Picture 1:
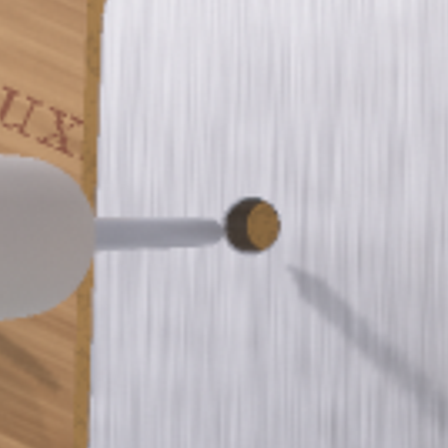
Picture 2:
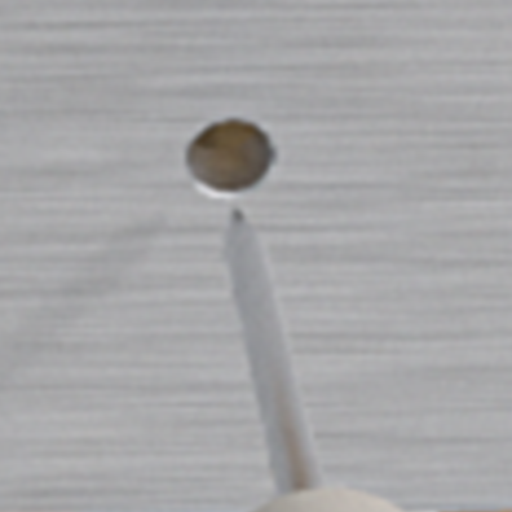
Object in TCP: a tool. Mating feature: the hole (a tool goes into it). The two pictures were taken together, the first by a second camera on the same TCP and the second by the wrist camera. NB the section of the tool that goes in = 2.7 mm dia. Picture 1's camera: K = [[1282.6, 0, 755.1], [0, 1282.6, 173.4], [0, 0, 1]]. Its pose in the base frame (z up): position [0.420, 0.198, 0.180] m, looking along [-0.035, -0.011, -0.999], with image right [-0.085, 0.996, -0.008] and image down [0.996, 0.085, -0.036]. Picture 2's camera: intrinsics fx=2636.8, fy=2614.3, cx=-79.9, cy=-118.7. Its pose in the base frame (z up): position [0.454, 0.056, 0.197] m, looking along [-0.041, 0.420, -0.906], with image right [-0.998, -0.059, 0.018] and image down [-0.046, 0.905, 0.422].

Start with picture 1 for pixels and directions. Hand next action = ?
It's lined up and straight, so push it straight in.
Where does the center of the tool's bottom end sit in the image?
(226, 231)
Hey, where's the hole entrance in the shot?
(250, 226)
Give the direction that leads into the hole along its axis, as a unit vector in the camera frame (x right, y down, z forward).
[0.01, 0.04, 1.00]
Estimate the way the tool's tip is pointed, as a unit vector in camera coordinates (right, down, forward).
[0.01, 0.04, 1.00]
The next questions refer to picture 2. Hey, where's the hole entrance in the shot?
(230, 158)
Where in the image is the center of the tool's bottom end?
(234, 209)
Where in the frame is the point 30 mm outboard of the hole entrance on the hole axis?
(297, 433)
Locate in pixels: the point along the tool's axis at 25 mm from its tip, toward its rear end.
(290, 448)
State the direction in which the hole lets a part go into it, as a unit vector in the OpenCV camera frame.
[-0.02, -0.42, 0.91]
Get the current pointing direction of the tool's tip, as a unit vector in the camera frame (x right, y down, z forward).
[-0.02, -0.42, 0.91]
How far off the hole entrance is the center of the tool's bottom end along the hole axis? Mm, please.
6.2 mm
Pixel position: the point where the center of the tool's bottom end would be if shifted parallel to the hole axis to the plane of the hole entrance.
(222, 159)
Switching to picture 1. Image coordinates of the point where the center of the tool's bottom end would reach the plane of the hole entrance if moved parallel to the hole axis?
(251, 231)
